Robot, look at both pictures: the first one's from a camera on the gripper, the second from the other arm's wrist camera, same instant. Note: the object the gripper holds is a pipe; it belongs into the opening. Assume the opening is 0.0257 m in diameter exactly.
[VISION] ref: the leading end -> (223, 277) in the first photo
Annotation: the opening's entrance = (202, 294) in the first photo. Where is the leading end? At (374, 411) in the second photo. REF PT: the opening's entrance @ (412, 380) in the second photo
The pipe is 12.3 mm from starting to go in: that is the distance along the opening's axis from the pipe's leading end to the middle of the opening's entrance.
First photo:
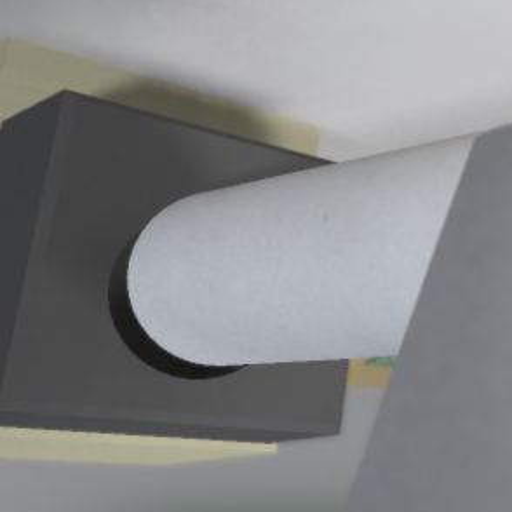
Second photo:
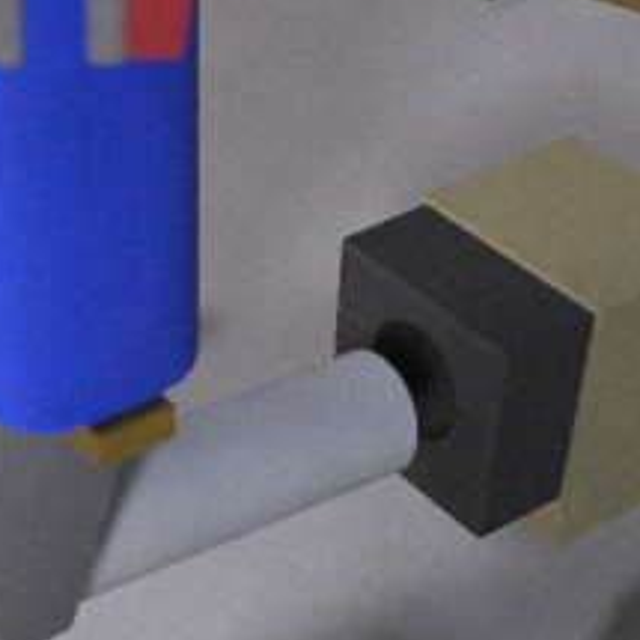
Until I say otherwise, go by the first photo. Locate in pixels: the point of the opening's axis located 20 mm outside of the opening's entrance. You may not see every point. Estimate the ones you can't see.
(272, 275)
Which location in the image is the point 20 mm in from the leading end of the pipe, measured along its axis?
(298, 267)
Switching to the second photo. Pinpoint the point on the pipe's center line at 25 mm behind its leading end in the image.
(272, 451)
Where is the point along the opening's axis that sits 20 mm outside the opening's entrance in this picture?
(333, 417)
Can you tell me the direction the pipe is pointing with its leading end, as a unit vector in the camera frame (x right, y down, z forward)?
[0.84, -0.34, 0.43]
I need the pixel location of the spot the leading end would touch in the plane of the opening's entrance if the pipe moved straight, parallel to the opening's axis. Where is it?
(422, 389)
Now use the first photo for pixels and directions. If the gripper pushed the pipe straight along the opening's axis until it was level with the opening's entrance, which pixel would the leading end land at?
(181, 289)
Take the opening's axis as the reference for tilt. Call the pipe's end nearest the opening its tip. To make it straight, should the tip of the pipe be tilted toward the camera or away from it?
The tip should be tilted 2° toward the camera.
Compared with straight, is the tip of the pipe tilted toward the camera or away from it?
The tip is tilted 2° away from the camera.
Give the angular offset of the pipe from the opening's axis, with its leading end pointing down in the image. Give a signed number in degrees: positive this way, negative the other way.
-4
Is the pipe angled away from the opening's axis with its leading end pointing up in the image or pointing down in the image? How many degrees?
4 degrees up
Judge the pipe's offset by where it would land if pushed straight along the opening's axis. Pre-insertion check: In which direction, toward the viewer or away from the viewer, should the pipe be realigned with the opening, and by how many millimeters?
Away from the viewer, 3 mm
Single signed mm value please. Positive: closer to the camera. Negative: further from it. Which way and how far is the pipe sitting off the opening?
3
